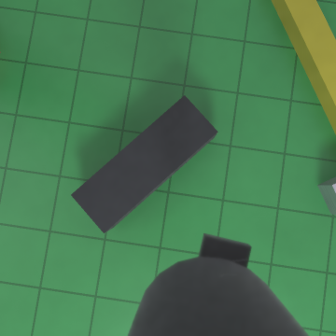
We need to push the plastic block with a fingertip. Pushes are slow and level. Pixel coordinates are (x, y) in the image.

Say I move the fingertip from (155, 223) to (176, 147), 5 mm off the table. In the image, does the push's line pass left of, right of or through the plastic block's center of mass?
Right of it

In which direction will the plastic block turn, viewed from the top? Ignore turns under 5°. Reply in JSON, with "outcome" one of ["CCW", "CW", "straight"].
{"outcome": "CCW"}
